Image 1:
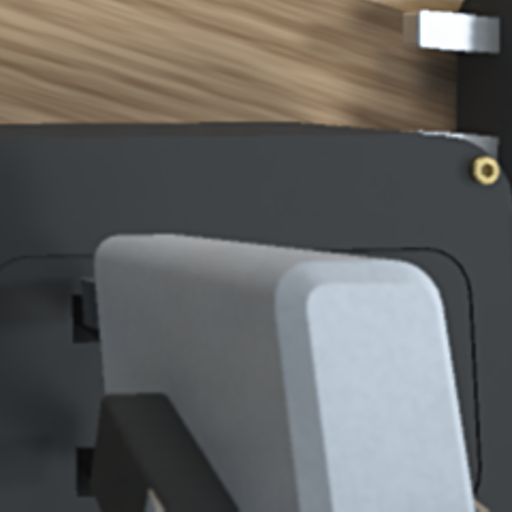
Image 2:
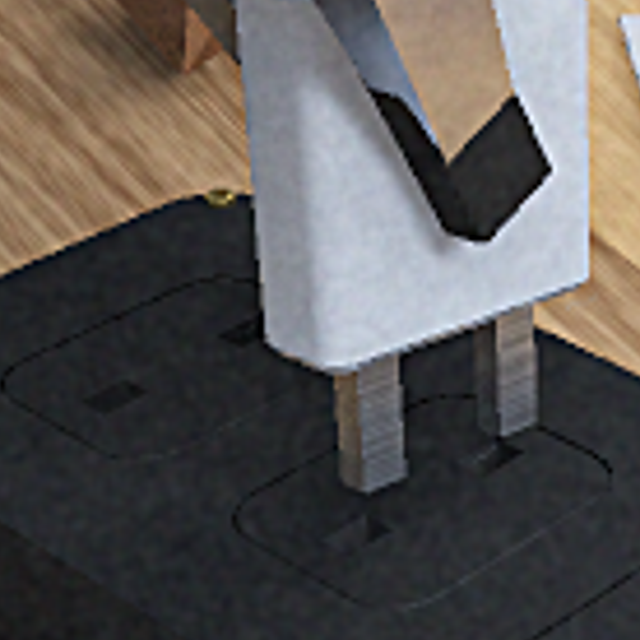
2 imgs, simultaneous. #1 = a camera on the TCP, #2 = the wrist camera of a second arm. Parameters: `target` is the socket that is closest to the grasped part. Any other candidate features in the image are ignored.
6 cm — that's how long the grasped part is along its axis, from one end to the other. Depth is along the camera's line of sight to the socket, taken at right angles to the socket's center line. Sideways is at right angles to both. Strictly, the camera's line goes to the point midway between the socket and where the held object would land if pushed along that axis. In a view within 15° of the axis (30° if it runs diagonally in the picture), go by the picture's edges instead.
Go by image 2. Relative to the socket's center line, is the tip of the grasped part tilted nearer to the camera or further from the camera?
Nearer

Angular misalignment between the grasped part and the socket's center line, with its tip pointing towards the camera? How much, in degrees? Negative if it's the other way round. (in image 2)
9.1

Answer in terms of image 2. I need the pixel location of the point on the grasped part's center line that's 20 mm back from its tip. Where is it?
(434, 299)

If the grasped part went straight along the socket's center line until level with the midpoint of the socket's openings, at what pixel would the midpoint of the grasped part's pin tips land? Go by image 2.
(445, 483)

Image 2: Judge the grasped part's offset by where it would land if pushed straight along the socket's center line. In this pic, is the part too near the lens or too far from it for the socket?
Too far

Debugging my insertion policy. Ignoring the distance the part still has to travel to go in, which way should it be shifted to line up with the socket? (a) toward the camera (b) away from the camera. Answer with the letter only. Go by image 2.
a

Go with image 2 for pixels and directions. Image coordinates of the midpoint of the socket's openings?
(425, 495)

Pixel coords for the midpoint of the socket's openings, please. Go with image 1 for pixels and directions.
(89, 394)

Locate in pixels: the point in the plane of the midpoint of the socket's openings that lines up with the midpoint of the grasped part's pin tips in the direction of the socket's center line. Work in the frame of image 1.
(88, 371)

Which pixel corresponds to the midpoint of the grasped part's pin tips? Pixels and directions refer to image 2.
(442, 455)

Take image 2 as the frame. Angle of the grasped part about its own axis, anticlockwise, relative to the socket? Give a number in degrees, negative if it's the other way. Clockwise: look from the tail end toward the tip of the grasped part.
0.4

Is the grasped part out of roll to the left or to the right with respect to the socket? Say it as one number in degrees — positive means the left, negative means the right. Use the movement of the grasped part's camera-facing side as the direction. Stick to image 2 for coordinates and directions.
-0.4

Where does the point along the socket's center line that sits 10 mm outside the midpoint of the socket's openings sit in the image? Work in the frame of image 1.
(124, 421)

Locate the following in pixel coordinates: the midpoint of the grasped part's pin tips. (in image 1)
(102, 381)

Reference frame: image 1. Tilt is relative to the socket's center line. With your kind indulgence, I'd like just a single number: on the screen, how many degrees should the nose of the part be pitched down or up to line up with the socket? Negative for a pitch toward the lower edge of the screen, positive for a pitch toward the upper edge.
+2.7°

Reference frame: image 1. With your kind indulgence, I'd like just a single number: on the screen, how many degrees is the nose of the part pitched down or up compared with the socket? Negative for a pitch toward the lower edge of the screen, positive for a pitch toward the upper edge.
-2.7°

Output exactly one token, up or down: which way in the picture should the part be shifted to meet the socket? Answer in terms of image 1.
down

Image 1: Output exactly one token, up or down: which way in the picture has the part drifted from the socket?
up
